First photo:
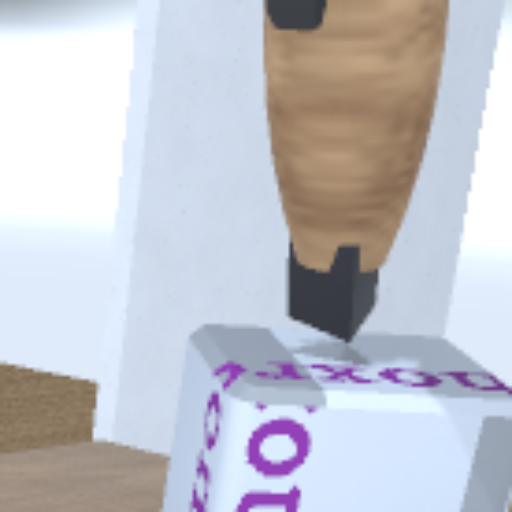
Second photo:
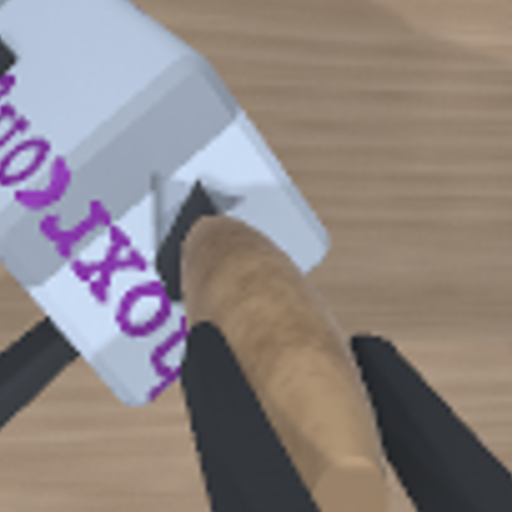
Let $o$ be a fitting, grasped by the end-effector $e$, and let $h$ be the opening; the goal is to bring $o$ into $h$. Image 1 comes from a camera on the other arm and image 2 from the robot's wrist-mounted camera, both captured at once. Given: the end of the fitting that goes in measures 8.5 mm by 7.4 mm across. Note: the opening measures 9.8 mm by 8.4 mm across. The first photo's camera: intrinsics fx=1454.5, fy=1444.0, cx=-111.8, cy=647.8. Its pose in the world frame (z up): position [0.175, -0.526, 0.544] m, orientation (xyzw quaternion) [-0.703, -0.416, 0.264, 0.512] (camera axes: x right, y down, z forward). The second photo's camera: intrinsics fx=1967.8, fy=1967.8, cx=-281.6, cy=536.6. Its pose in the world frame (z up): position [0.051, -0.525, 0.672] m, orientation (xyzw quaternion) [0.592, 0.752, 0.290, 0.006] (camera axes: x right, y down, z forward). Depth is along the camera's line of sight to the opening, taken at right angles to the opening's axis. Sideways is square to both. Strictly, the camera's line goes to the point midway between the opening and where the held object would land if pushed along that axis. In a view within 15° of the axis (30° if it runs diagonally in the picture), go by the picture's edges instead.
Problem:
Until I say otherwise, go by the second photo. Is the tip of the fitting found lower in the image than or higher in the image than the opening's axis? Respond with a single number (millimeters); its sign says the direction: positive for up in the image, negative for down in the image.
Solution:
0.0

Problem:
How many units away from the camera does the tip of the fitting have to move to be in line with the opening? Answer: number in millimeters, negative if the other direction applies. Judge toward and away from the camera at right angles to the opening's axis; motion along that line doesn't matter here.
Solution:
0.0

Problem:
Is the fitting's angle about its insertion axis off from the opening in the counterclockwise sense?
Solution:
No.

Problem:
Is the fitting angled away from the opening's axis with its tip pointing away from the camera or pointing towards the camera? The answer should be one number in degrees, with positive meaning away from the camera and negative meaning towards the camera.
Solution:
12

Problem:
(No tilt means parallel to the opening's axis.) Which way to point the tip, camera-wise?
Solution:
Toward the camera.
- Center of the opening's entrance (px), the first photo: (331, 351)
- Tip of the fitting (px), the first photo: (337, 322)
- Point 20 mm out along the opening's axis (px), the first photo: (374, 135)
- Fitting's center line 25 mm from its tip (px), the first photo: (351, 53)
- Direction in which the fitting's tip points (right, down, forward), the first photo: [0.13, 0.80, 0.59]
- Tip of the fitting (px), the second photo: (198, 229)
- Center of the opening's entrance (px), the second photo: (184, 216)
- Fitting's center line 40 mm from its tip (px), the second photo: (313, 441)
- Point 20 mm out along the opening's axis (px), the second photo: (290, 313)
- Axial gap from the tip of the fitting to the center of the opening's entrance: 2.9 mm
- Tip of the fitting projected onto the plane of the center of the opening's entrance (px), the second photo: (184, 216)
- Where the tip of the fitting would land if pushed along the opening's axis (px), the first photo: (331, 351)
